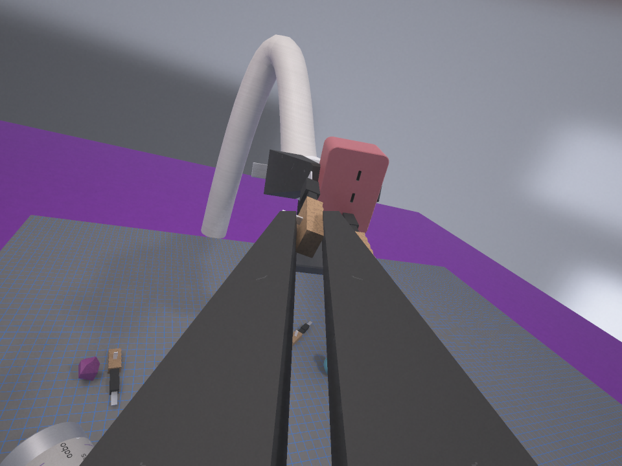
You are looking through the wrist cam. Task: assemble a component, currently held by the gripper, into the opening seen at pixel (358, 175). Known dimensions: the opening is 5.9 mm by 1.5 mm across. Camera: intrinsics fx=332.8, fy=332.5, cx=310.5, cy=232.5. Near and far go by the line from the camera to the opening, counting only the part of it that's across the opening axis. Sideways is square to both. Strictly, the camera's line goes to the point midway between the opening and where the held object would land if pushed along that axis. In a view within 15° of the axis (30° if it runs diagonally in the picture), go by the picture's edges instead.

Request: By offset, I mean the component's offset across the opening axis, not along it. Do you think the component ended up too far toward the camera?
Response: Yes
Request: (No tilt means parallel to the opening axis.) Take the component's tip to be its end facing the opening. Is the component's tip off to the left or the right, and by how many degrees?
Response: The right, 5°
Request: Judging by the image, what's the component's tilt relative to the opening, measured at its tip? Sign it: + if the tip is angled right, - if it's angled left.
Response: 5°
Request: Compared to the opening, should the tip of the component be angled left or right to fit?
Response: Left.
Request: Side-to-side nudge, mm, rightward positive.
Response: 25.6 mm
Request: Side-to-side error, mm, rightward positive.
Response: -25.6 mm
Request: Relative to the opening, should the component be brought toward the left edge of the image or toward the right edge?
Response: It should be brought toward the right edge.
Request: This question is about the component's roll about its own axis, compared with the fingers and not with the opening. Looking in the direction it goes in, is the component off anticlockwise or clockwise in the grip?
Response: clockwise
